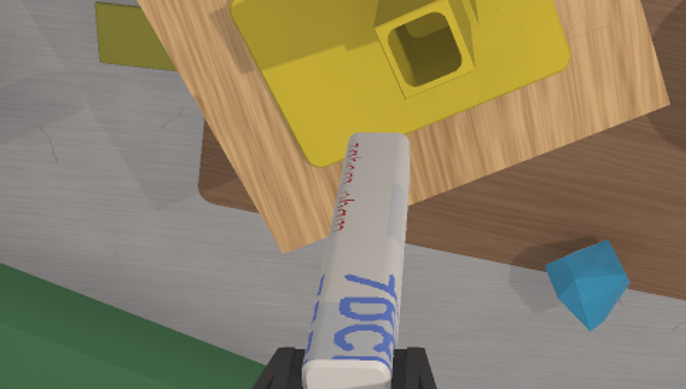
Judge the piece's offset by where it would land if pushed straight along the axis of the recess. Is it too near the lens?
No
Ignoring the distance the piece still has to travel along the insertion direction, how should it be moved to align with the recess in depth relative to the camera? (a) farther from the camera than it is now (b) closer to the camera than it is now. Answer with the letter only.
b
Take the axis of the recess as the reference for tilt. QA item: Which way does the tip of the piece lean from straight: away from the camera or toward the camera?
The tip leans 3° toward the camera.
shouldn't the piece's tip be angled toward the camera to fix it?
no
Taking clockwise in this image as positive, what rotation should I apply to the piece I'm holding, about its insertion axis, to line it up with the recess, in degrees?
-23°
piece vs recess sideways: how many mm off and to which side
8.8 mm, left
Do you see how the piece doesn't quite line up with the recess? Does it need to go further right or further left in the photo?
It needs to go further right.
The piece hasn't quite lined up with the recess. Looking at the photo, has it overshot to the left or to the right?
It has overshot to the left.
